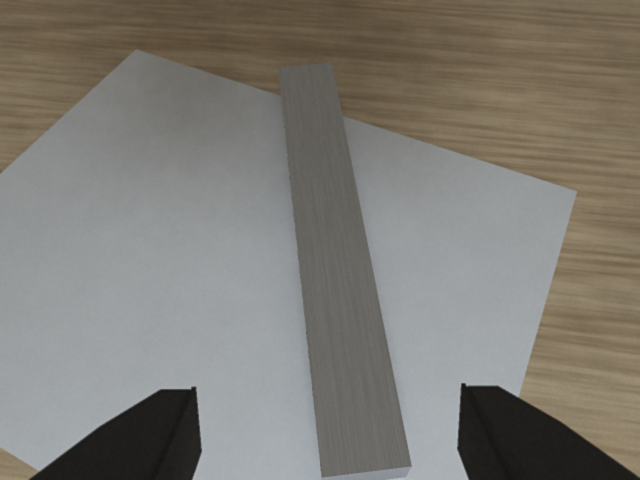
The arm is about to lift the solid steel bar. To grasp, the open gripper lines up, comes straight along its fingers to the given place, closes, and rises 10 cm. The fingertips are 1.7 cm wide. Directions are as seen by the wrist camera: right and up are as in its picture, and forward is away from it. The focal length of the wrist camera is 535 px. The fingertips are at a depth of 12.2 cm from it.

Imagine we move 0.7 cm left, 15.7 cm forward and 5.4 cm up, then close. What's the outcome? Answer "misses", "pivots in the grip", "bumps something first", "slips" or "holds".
holds

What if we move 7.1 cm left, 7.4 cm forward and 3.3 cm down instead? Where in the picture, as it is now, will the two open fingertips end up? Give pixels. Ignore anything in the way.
(52, 440) and (212, 438)

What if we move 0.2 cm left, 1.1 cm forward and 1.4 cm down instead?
(202, 459) and (440, 457)
